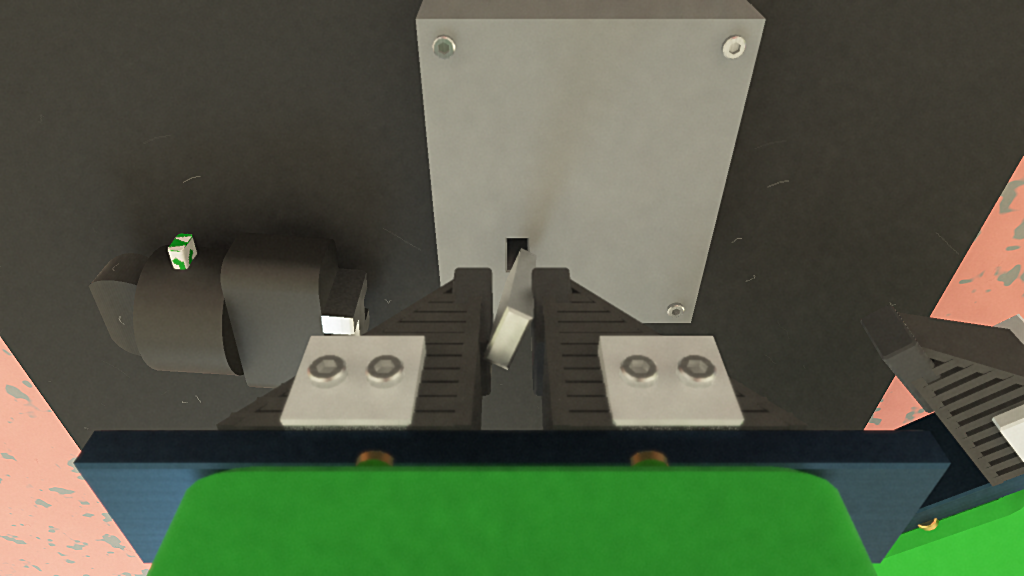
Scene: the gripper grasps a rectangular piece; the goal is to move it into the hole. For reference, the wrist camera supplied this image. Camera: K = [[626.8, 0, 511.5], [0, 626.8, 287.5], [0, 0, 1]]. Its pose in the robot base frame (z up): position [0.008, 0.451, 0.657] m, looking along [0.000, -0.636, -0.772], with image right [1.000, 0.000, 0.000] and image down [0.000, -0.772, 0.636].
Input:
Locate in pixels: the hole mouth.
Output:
(517, 255)
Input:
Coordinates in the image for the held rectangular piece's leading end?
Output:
(521, 267)
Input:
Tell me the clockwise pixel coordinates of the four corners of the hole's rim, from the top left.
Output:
(506, 238), (528, 238), (528, 271), (506, 271)
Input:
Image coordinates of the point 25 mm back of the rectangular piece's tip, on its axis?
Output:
(517, 285)
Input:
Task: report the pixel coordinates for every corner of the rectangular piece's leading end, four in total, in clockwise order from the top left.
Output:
(522, 250), (533, 255), (520, 284), (508, 279)
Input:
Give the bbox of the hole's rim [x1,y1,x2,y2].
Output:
[506, 238, 528, 271]
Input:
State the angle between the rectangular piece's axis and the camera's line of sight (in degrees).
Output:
10
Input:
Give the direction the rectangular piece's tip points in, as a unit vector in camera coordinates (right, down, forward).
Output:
[0.05, -0.20, 0.98]
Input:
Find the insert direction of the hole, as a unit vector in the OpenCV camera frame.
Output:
[0.00, -0.64, 0.77]
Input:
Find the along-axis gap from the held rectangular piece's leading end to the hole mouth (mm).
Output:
4
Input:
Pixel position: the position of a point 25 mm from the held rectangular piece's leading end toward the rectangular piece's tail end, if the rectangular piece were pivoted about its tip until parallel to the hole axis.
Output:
(522, 333)
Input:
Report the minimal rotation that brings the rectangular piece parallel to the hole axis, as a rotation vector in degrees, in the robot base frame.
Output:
[28, 3, 0]
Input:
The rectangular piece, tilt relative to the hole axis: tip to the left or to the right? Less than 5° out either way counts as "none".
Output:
none
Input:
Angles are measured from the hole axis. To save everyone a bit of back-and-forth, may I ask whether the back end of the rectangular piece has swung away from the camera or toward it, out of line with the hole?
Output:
Toward
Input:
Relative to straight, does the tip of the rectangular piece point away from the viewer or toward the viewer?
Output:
away
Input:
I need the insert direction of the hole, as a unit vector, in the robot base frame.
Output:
[0.00, 0.00, -1.00]
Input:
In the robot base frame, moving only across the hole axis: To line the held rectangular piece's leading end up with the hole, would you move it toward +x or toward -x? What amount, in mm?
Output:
1 mm -x
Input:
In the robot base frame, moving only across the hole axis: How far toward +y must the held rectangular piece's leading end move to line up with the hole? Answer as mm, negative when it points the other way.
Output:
+1
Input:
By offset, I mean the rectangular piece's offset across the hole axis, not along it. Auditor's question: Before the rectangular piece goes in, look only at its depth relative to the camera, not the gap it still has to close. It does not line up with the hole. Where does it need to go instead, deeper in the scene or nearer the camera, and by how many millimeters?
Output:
Nearer the camera, 1 mm
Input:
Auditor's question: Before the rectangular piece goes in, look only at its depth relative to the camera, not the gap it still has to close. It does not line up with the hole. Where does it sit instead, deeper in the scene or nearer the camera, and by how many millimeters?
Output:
Deeper in the scene, 1 mm
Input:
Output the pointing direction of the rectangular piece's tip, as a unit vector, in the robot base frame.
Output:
[0.05, -0.47, -0.88]
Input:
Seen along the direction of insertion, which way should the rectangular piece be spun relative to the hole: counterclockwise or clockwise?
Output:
It should be spun counterclockwise.
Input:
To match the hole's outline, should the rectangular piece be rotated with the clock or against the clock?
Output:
against
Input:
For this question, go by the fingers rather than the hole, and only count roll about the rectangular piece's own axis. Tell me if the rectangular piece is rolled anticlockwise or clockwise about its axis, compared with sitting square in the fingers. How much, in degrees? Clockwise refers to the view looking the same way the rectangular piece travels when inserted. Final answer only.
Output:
24° clockwise
